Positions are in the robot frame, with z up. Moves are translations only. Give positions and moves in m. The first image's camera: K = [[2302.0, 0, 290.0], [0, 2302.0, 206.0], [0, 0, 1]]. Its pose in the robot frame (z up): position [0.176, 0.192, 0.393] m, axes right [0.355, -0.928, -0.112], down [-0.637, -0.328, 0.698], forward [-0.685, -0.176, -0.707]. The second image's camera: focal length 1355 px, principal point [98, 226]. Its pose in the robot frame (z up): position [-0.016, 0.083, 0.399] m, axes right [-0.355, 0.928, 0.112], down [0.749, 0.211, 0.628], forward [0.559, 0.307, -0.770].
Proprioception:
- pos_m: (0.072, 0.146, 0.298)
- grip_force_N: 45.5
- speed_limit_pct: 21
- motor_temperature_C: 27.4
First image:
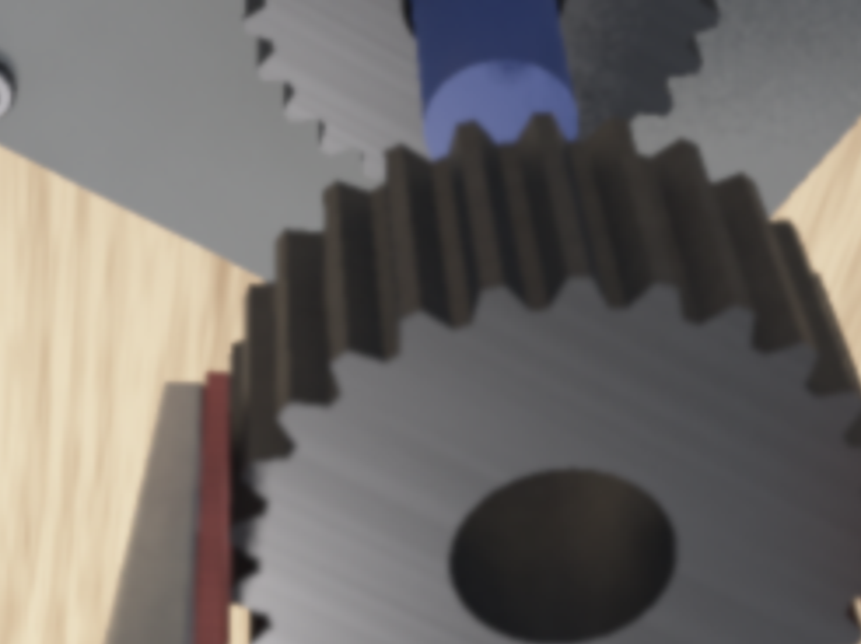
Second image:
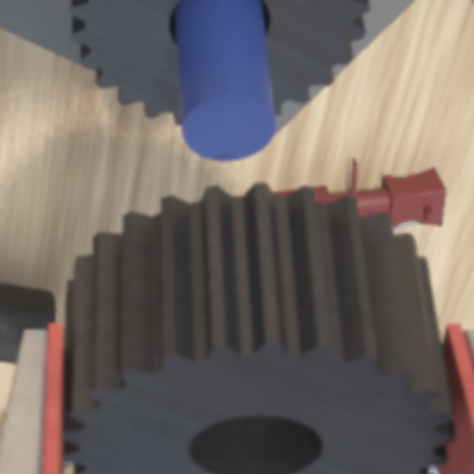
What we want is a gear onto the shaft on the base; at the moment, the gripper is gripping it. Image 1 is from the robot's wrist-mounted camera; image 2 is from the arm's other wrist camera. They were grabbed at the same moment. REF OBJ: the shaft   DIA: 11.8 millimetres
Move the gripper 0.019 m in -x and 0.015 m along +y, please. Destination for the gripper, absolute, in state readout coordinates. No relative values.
(0.053, 0.161, 0.298)
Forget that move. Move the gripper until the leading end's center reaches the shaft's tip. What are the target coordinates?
(0.068, 0.148, 0.270)
